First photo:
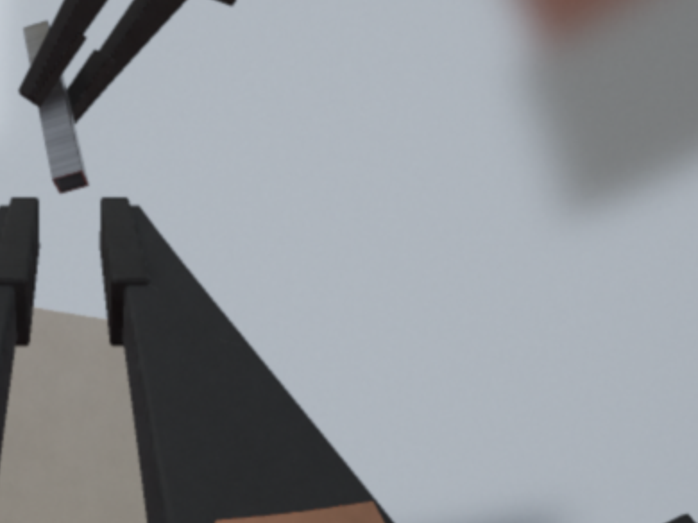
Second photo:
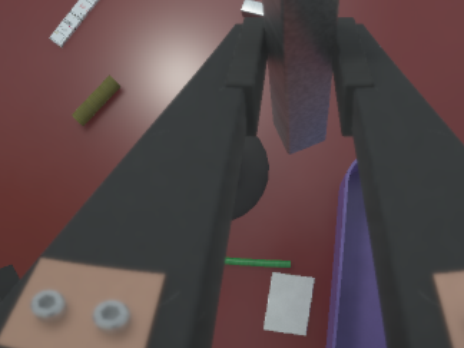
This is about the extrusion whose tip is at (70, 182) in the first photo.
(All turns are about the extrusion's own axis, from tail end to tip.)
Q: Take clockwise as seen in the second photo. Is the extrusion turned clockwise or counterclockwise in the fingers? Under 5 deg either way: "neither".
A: Counterclockwise
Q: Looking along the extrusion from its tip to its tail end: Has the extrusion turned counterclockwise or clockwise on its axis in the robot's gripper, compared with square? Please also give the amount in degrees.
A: 24 deg clockwise
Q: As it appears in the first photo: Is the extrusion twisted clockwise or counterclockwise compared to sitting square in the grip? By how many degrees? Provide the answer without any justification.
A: 24 deg clockwise
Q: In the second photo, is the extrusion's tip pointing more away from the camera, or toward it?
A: Away
